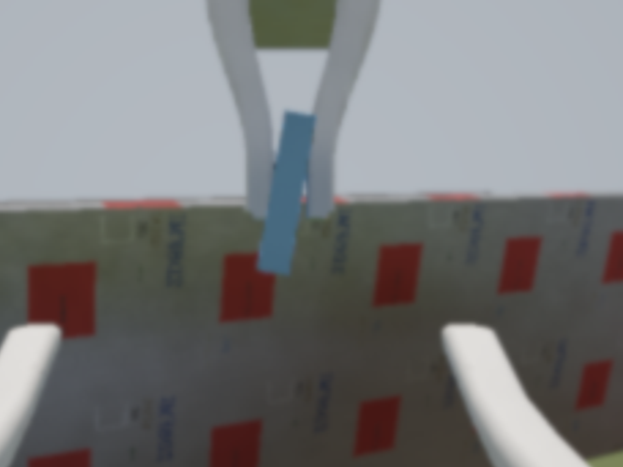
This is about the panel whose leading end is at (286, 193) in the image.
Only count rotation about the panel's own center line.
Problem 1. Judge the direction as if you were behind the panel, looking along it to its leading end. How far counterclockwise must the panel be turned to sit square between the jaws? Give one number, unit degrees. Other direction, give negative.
-9
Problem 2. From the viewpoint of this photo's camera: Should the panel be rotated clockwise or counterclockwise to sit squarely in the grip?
counterclockwise
